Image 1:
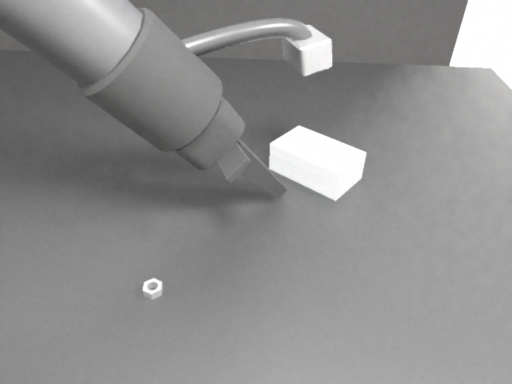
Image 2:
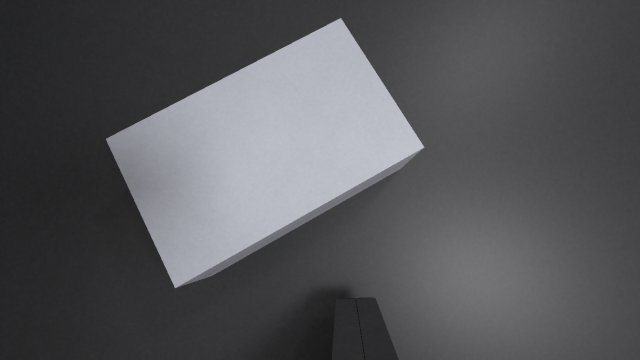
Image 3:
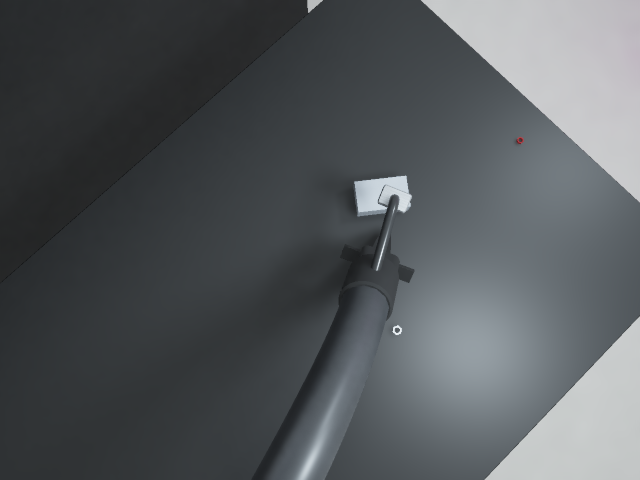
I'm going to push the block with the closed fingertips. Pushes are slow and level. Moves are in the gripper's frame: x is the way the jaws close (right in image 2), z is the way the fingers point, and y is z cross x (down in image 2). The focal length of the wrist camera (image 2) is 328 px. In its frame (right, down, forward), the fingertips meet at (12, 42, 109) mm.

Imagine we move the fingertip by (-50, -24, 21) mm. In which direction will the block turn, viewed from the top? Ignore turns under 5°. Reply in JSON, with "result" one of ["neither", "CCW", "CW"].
{"result": "CW"}
